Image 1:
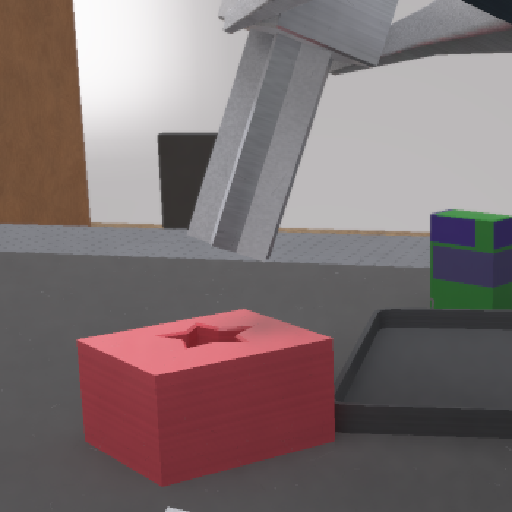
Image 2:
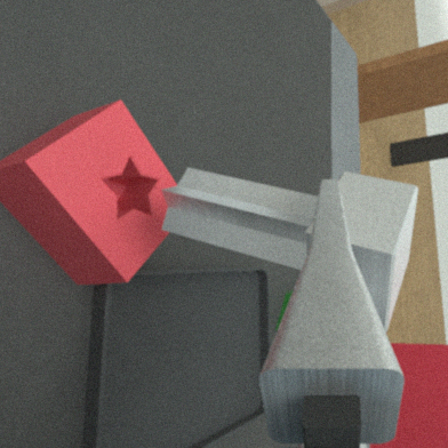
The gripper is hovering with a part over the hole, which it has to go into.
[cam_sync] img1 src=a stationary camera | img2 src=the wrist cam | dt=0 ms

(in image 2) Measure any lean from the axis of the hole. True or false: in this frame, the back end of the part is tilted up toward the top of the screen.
False

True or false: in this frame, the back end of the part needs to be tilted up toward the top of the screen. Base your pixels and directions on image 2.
True

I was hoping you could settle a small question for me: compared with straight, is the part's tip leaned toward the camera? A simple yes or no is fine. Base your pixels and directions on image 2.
Yes

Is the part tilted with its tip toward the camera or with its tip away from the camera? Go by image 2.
It's tilted 6° with its tip toward the camera.

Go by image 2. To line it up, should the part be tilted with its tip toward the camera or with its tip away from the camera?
Tilt it 6° with its tip away from the camera.

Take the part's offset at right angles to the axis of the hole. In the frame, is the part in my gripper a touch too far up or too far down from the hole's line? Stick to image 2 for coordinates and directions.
down

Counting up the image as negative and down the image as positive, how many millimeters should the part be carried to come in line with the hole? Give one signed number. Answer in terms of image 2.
-10 mm

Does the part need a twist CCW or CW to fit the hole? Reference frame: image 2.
It needs a 3° twist CCW.
